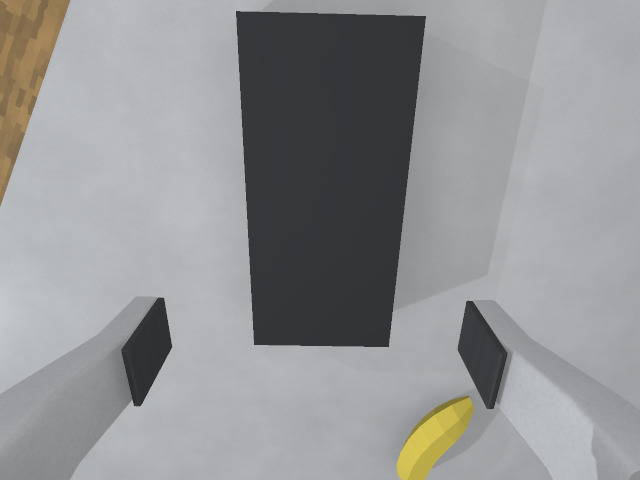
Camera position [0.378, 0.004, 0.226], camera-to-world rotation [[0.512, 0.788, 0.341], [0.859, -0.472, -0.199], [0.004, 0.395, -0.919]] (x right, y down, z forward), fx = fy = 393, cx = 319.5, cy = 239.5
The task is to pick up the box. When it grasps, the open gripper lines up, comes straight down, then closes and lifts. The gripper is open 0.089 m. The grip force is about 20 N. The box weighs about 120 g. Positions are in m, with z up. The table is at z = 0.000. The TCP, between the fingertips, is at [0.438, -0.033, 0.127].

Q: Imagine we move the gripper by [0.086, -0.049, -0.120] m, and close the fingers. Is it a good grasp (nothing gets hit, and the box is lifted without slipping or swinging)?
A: No

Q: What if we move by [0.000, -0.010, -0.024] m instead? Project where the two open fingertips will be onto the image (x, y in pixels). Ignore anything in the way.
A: [170, 295] and [415, 298]

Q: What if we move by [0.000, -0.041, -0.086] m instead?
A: [164, 260] and [334, 262]

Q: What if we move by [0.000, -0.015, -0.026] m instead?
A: [161, 298] and [399, 301]

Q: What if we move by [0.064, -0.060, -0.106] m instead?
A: [218, 336] and [358, 337]

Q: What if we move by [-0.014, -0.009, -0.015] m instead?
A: [136, 277] and [404, 280]

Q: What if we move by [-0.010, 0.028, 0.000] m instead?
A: [223, 256] and [538, 259]

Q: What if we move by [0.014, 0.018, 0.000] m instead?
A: [245, 330] and [533, 333]
